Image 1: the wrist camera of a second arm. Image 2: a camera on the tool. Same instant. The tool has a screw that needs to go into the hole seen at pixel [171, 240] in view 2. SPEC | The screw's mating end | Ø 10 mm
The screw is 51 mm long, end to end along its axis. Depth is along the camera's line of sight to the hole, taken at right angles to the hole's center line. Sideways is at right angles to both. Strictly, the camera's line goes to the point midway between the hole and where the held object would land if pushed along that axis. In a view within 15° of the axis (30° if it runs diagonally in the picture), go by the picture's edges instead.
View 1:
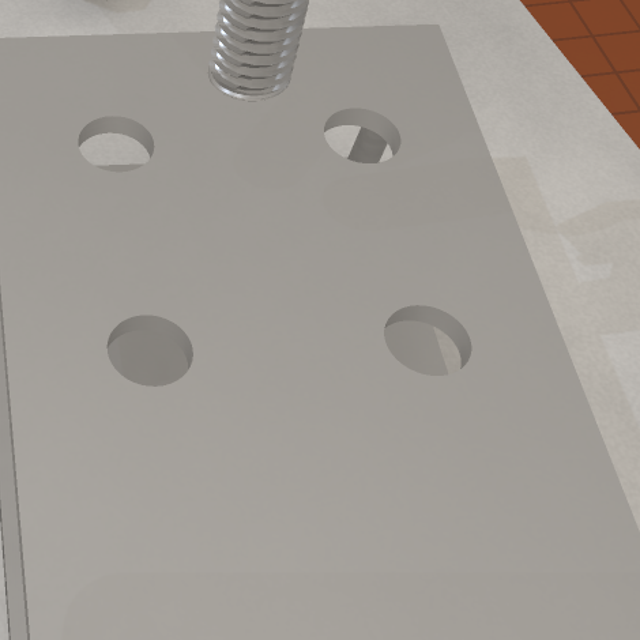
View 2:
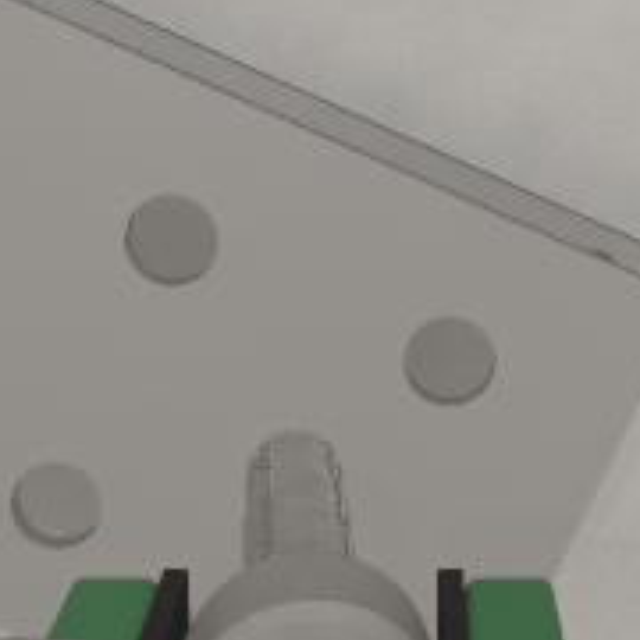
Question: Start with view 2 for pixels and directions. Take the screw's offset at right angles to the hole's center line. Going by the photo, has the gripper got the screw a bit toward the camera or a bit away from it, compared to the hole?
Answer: A bit away from the camera, 12 mm.
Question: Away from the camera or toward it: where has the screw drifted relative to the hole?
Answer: Away from it
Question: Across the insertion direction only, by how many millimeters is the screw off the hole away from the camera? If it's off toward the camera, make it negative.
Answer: +12 mm
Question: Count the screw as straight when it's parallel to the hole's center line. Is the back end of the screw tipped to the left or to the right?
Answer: right
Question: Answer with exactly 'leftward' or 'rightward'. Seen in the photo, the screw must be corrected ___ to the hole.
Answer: leftward
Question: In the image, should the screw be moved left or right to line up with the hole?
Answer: Left
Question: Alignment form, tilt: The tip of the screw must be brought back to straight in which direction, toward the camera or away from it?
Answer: The tip must be brought back 2° toward the camera.
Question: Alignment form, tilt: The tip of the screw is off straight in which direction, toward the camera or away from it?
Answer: The tip is off straight by 2° away from the camera.
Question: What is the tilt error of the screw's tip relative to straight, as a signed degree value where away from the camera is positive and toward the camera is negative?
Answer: +2°
